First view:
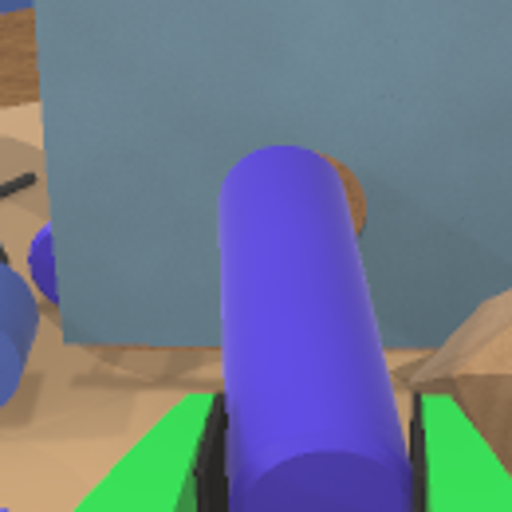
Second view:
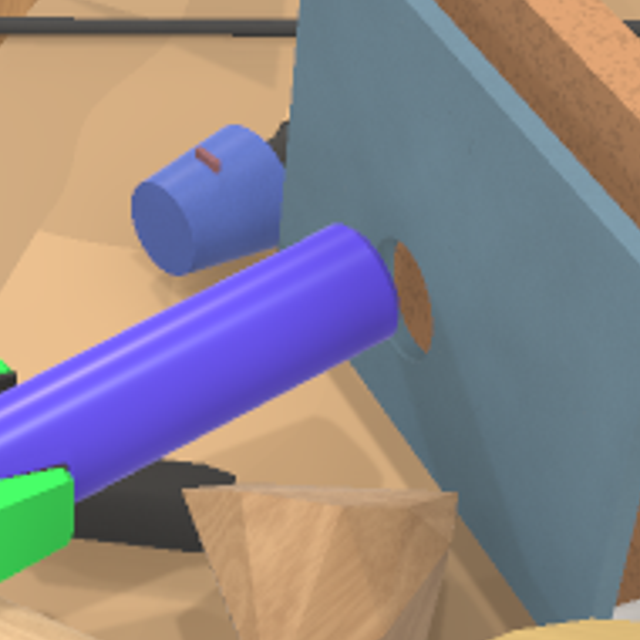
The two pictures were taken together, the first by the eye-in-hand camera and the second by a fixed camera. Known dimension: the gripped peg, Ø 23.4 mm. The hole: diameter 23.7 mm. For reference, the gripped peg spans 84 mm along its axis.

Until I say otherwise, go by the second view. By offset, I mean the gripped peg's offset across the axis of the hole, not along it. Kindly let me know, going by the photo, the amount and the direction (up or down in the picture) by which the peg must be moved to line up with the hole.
Down, 5.6 mm

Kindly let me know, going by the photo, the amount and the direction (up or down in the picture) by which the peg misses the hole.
Up, 5.6 mm

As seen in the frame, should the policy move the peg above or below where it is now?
Below

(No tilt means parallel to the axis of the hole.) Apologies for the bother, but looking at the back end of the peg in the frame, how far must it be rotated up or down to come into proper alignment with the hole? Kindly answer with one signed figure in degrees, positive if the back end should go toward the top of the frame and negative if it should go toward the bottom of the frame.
+12°

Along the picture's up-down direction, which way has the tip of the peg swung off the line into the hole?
Upward

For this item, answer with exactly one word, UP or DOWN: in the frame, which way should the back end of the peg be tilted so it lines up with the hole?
UP
